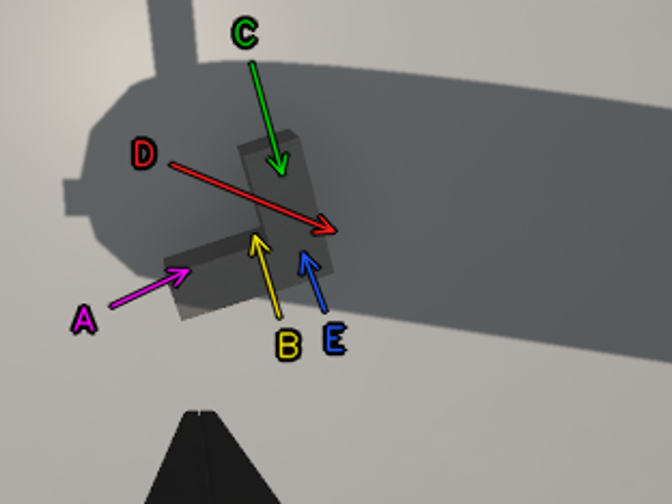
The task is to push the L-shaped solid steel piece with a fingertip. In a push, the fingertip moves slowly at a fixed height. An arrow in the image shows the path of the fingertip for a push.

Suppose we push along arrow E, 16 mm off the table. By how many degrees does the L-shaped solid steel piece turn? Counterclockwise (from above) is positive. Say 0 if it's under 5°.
13
